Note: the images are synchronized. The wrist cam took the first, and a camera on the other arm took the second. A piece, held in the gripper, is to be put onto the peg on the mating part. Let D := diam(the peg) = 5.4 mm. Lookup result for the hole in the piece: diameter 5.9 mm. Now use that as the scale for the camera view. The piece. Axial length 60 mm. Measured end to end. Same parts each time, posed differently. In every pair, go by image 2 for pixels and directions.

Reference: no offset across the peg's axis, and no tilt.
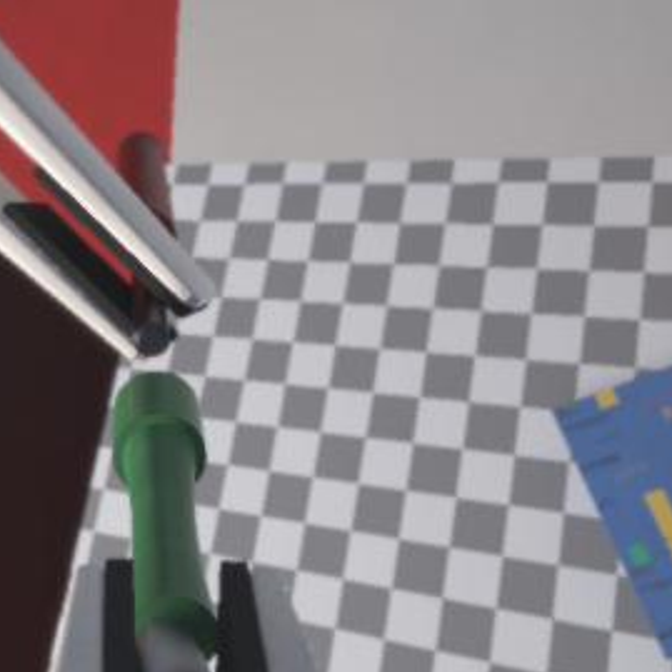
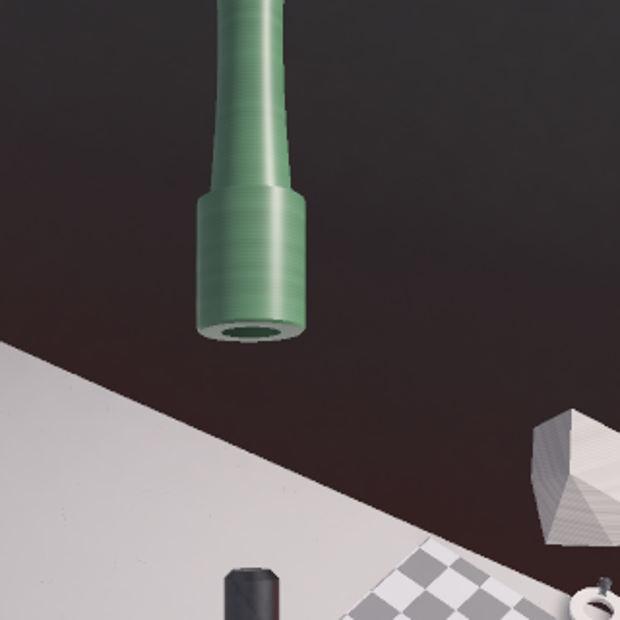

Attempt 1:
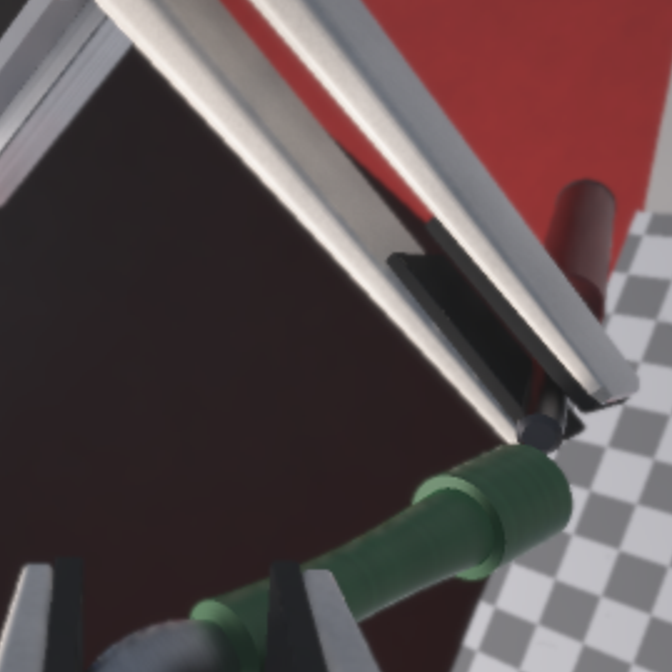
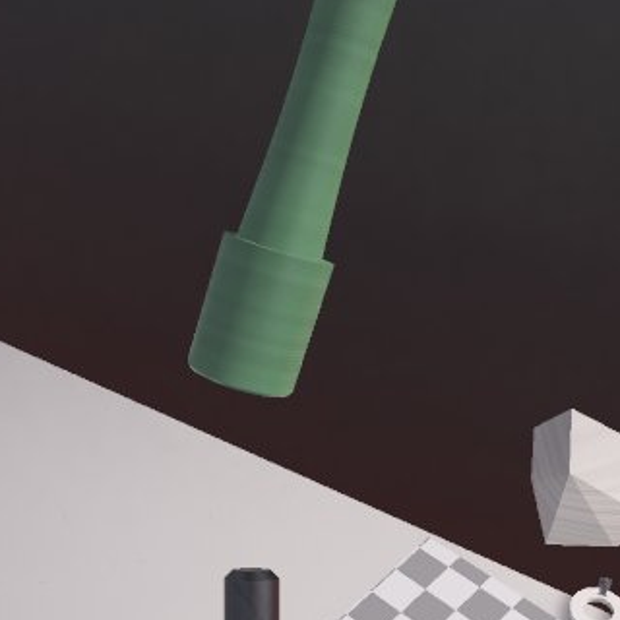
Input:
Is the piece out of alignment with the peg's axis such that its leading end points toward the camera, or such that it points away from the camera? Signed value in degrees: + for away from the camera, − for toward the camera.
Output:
20
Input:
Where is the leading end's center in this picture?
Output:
[239, 378]
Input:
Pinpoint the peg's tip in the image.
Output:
[251, 569]
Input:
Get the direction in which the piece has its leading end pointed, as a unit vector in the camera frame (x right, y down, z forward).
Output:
[-0.28, 0.91, 0.31]

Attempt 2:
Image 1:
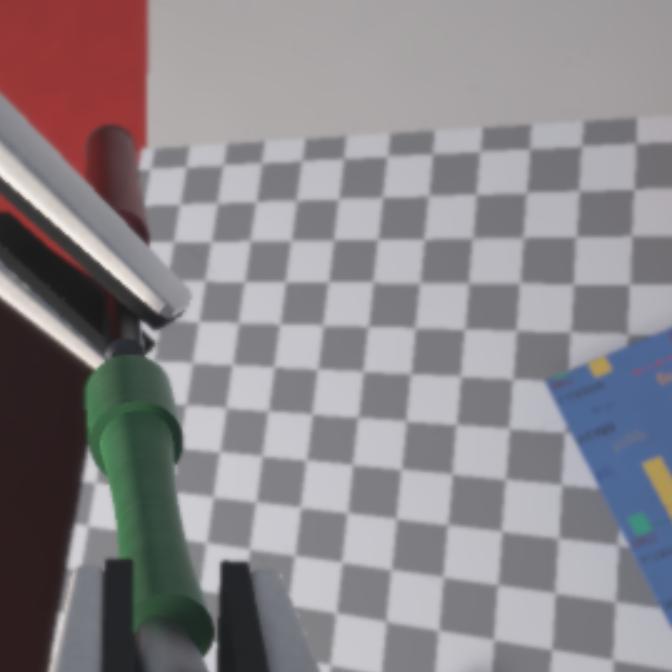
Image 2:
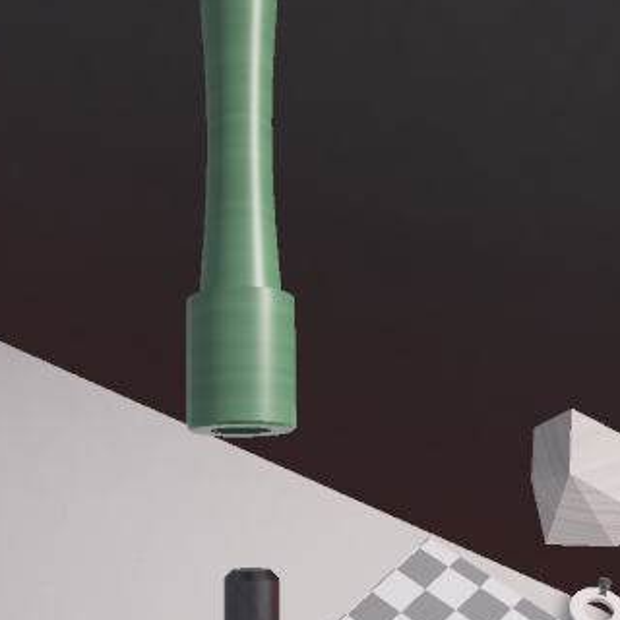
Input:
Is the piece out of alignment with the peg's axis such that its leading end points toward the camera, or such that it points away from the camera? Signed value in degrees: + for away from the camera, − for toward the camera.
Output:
-3
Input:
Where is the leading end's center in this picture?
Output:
[241, 430]
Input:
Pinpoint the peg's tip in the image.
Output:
[251, 569]
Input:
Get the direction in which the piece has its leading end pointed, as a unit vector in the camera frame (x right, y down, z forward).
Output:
[0.00, 1.00, -0.08]

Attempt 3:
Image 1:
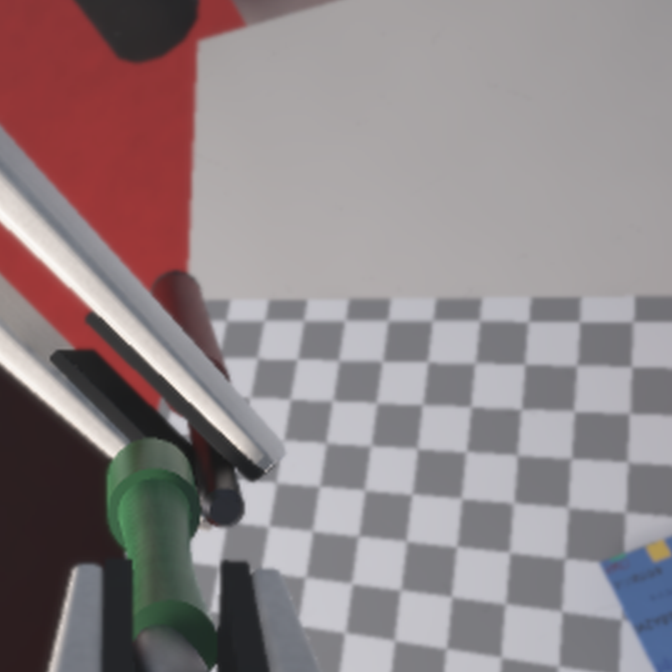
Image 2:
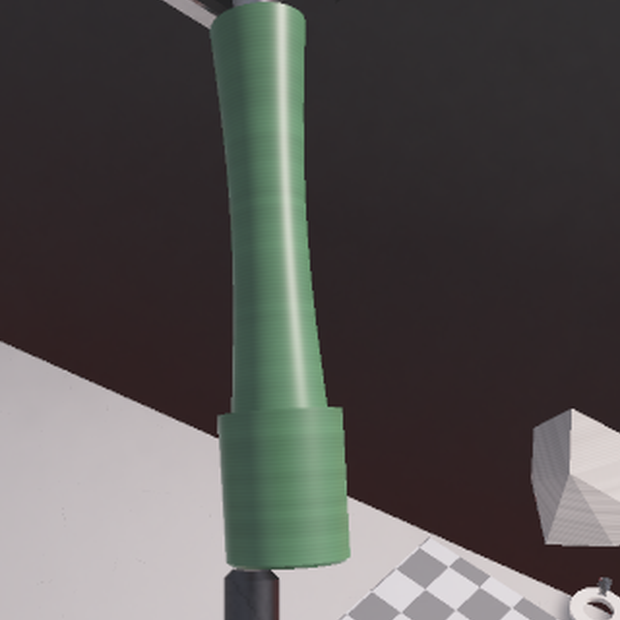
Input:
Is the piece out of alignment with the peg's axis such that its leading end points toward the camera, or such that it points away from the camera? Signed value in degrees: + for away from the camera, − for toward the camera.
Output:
2
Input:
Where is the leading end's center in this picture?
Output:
[288, 562]
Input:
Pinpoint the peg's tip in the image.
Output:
[251, 569]
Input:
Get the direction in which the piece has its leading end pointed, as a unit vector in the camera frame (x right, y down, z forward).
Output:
[0.06, 1.00, -0.01]

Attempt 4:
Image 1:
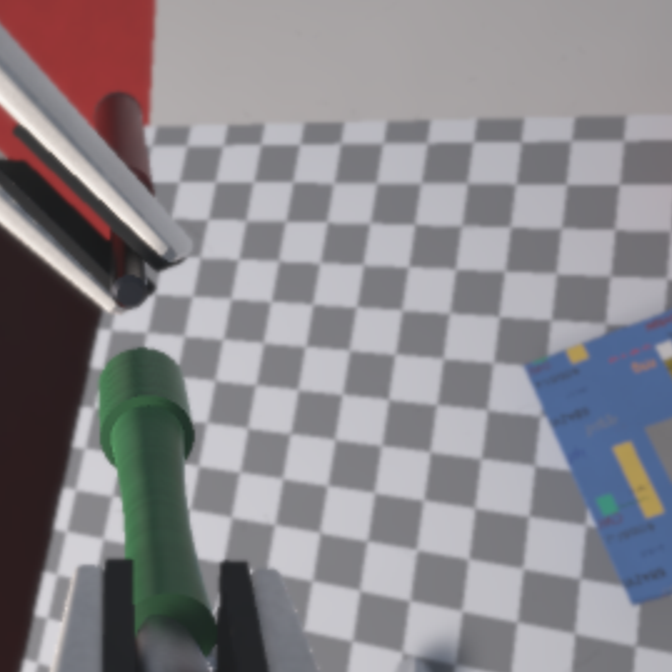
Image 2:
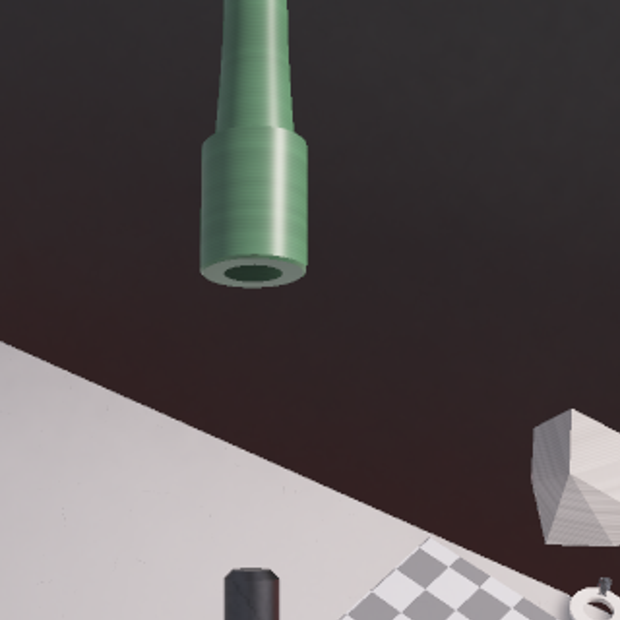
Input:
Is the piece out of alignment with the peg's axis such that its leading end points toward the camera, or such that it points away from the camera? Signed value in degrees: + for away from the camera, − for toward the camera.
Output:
-2
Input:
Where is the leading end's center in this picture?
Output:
[253, 273]
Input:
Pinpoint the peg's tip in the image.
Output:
[251, 569]
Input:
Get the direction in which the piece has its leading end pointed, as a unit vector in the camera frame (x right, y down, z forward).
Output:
[-0.01, 1.00, -0.07]
